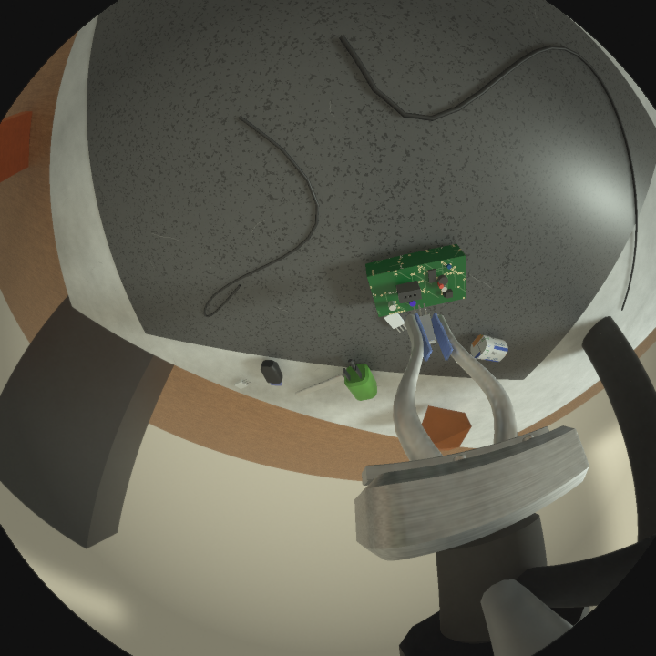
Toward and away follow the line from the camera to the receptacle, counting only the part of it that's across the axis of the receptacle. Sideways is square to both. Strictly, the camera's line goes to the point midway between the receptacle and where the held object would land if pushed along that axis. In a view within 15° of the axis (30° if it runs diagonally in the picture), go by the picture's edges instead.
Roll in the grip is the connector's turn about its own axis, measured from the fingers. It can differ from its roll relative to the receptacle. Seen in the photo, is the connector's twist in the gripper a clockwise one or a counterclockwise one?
It's a counterclockwise twist.
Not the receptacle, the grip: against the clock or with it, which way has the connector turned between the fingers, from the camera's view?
against
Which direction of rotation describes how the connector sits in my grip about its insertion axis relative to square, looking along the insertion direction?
Counterclockwise
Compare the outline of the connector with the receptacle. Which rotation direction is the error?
Counterclockwise
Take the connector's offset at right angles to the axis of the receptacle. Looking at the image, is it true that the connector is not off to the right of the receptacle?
No
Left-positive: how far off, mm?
-4 mm
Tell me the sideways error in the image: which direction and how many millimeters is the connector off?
Right, 4 mm
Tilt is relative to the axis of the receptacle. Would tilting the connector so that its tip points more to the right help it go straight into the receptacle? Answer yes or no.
no
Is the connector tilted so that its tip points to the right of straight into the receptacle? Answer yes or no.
yes
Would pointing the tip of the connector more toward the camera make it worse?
Yes
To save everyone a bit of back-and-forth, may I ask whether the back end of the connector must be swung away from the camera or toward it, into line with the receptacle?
Toward
